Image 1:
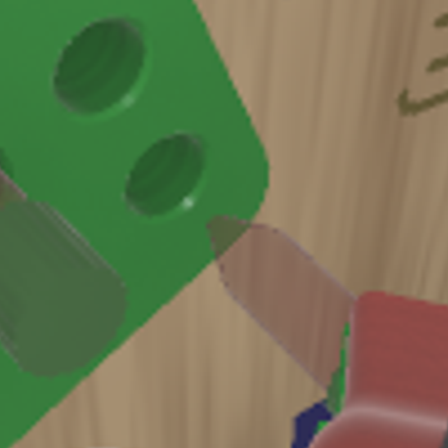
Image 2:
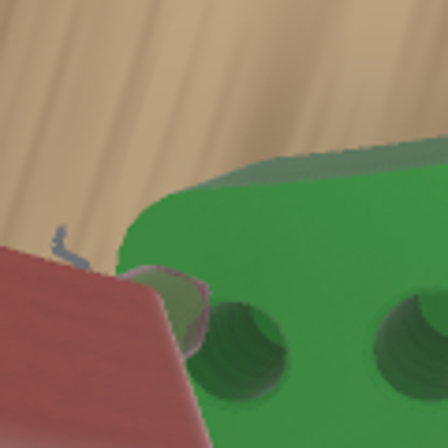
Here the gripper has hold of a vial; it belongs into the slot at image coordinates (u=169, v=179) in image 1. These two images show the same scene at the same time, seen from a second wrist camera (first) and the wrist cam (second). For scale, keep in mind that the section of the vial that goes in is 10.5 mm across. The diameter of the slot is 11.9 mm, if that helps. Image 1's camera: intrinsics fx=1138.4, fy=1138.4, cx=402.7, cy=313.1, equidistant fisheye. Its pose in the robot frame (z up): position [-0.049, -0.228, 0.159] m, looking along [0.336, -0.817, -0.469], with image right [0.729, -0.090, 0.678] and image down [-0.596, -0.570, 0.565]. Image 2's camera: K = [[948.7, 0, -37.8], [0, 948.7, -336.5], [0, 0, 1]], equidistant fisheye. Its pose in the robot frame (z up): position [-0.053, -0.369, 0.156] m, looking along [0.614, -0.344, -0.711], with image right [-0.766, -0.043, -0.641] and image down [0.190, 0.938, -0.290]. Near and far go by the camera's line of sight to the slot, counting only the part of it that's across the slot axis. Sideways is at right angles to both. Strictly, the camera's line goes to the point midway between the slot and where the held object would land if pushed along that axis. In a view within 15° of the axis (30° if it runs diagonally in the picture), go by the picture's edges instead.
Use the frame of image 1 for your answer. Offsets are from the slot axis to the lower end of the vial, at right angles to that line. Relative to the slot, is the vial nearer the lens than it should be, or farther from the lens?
Farther

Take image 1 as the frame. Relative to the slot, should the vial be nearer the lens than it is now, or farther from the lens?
Nearer
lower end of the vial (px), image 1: (215, 222)
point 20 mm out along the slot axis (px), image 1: (266, 265)
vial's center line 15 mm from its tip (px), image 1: (284, 289)
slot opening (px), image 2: (229, 355)
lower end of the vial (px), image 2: (198, 291)
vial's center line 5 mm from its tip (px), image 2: (176, 304)
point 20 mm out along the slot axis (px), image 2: (132, 421)
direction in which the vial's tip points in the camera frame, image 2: [0.61, 0.31, 0.73]
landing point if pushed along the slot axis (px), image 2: (213, 283)
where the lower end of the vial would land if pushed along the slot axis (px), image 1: (199, 208)
